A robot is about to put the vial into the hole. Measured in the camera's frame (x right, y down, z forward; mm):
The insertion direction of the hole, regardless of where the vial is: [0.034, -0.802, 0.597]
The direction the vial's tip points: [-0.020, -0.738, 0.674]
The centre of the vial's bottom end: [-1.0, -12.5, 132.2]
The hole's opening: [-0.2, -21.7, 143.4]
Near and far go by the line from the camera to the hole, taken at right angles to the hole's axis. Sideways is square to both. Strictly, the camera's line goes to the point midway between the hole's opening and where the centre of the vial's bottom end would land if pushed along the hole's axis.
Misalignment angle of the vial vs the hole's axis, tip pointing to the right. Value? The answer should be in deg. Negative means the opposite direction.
-3

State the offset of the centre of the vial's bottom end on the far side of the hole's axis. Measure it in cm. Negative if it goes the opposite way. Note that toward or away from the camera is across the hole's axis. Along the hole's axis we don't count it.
-0.34

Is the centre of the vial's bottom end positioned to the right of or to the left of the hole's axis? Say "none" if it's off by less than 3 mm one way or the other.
none

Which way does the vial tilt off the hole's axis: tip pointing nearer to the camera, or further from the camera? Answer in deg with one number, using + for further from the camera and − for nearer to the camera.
+6
